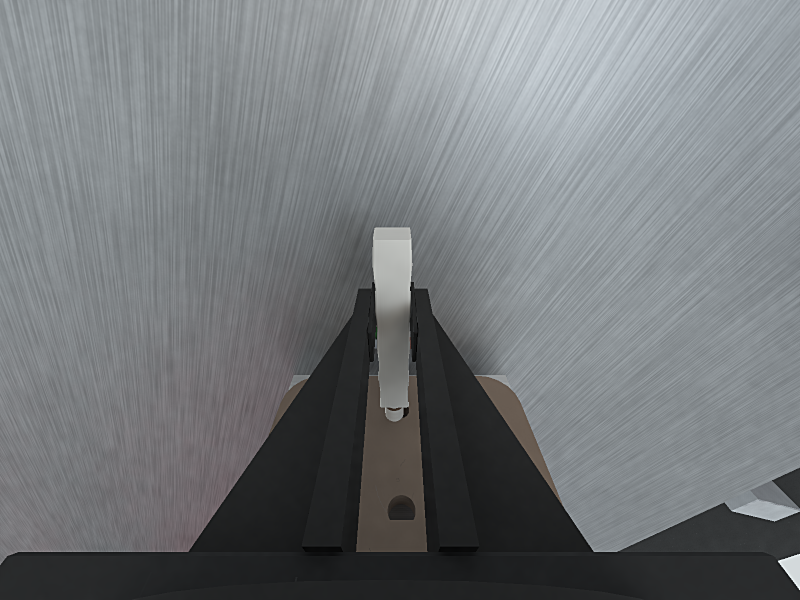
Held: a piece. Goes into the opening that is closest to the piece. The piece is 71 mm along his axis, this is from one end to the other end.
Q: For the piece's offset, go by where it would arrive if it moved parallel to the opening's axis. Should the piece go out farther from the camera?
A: Yes

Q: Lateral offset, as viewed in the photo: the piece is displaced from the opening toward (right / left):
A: Left

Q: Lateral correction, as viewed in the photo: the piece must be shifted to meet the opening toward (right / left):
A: Right

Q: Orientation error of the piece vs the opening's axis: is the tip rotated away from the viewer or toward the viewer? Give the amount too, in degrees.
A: 0°

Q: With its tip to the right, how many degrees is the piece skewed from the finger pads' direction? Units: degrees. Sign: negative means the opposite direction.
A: 0

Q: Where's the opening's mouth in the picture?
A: (400, 410)

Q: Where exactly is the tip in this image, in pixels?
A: (394, 413)

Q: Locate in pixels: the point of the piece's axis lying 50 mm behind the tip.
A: (393, 302)

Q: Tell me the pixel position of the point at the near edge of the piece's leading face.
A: (394, 421)

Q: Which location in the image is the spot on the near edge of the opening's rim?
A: (400, 418)

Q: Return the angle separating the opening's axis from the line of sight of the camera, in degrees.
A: 36°

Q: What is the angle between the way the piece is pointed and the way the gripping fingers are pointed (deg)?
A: 95°

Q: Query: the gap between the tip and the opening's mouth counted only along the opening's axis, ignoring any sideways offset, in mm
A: 1.5 mm

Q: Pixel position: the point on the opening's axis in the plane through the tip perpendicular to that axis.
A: (400, 407)

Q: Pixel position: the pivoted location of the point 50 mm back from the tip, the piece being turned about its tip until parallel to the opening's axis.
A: (394, 302)

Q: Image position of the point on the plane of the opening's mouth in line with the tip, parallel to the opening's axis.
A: (394, 416)
